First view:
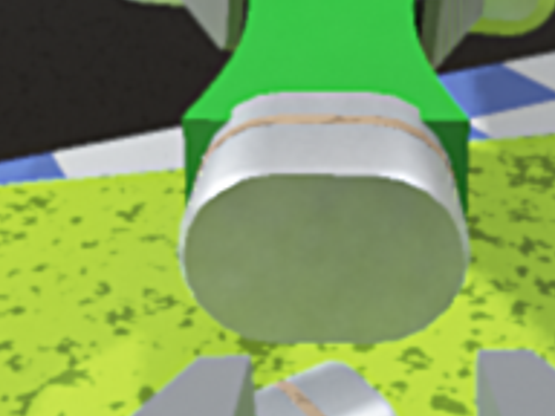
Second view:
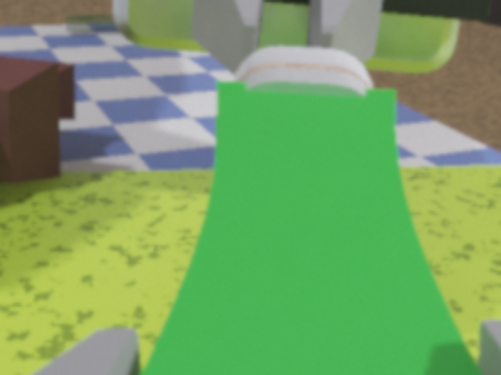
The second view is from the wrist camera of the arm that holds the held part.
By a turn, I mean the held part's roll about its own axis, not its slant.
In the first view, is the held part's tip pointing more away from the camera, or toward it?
toward
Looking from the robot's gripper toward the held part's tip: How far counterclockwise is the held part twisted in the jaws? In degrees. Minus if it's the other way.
-6
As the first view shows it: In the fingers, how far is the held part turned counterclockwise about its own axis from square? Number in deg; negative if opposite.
6
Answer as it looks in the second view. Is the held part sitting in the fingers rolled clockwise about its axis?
yes
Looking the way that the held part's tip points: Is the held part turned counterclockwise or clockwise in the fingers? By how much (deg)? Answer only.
clockwise, 6°
